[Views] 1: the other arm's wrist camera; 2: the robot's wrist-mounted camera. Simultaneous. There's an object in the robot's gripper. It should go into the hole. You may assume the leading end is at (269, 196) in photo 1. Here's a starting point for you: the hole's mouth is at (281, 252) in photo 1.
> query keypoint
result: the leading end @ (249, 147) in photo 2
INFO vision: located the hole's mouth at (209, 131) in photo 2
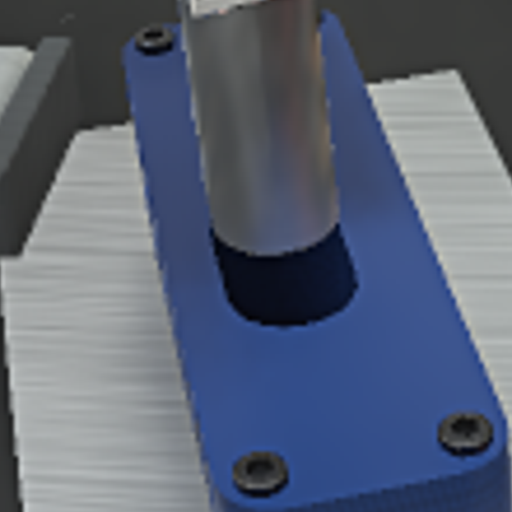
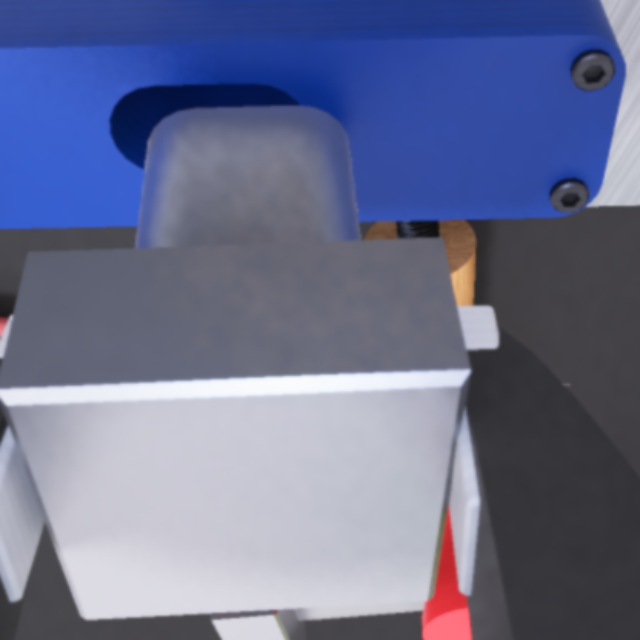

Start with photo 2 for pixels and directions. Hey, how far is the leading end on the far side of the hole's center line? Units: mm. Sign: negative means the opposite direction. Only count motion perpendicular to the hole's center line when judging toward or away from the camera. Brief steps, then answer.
Photo 2: leading end at (249, 147), hole at (209, 131)
Photo 1: leading end at (269, 196), hole at (281, 252)
Let g be the gap along the axis, d the offset away from photo 2's camera, and s the offset to the right in photo 2
s ≈ 6.5 mm
In photo 2 it looks 1.5 mm out along the axis: 0.58 g + 0.81 d - 0.03 s = 1.5
In photo 1 it looks 7.7 mm out along the axis: 0.8 g - 0.06 d + 0.6 s = 7.7
Solving: g = 4.7 mm, d = -1.2 mm
=> -1.2
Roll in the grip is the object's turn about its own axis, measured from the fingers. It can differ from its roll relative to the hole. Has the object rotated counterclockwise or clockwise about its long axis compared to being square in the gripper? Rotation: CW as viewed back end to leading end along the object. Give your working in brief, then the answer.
Across its leading end, its midline runs from (157, 150) to (340, 144)
Square in the fingers, that would run from (157, 152) to (340, 142)
So it's rolled about 2° clockwise
=> clockwise
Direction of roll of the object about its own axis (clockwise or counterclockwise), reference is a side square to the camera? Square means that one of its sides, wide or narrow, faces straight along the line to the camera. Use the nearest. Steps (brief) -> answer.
Across its leading end, its midline runs from (157, 150) to (340, 144)
Square to the camera, that would run from (156, 146) to (340, 149)
So it's rolled about 3° counterclockwise
=> counterclockwise
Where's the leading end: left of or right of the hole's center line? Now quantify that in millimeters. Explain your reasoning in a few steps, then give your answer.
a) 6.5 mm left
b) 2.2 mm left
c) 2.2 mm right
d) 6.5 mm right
Leading end at (249, 147), hole at (209, 131)
Gap along the axis ≈ 4.6 mm
Pushed straight in, it lands at (251, 130)
Its miss has a component of 41.0 px right
Scale that way ≈ 6.34 px/mm
Offset = 41.0 / 6.34 = 6.5 mm
=> d
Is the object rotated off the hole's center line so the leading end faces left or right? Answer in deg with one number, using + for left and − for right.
+3
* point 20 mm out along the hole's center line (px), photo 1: (265, 128)
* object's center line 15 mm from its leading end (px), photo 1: (257, 100)
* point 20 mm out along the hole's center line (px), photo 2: (197, 211)
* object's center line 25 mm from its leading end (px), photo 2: (249, 256)
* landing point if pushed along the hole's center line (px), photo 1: (273, 224)
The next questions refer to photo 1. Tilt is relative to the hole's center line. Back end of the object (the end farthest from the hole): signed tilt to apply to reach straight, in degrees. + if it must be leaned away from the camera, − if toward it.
-3°
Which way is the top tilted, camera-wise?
Away from the camera.
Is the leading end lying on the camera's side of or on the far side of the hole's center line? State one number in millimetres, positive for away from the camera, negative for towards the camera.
+6.6
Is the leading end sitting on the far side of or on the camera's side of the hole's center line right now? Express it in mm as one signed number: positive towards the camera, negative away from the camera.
-6.6
